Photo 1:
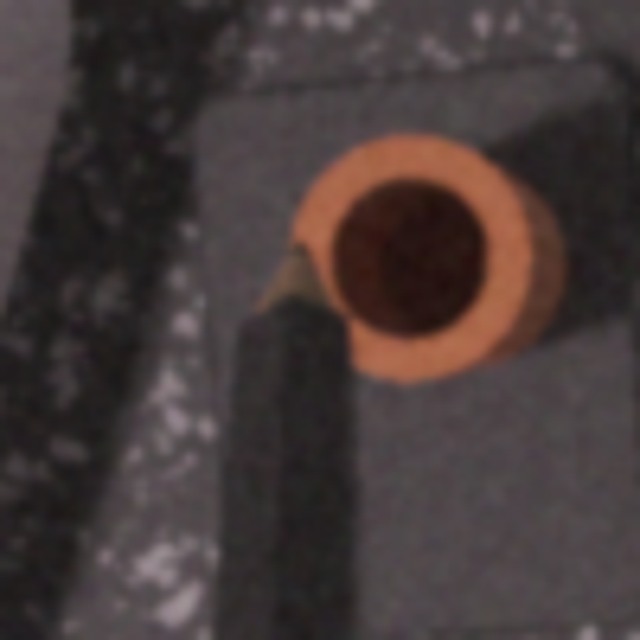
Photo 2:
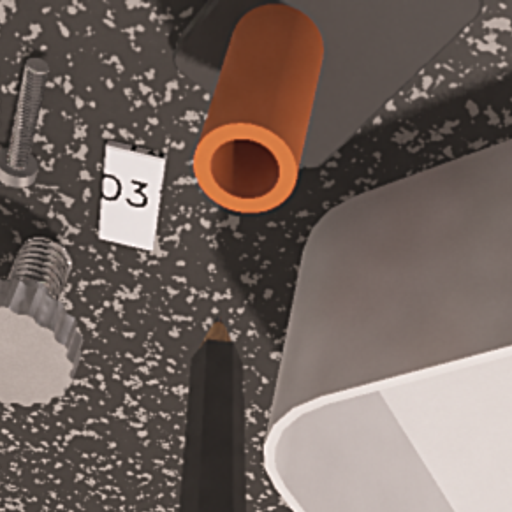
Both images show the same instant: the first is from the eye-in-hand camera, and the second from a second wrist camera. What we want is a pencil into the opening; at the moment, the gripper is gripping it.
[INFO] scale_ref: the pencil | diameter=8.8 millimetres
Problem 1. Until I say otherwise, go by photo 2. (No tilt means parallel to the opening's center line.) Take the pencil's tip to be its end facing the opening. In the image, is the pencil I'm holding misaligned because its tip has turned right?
No
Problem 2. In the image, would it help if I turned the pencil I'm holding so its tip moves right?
Yes
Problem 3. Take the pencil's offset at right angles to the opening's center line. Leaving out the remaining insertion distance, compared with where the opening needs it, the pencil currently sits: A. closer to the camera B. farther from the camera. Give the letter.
B
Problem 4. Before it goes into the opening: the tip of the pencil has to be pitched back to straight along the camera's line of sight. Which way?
Toward the lens
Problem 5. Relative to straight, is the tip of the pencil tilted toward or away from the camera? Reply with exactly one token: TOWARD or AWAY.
AWAY
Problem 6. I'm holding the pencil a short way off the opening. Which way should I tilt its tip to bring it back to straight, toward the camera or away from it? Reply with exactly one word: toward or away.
toward
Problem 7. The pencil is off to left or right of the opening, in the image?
Right
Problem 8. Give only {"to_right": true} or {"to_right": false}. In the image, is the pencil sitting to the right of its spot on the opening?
{"to_right": true}
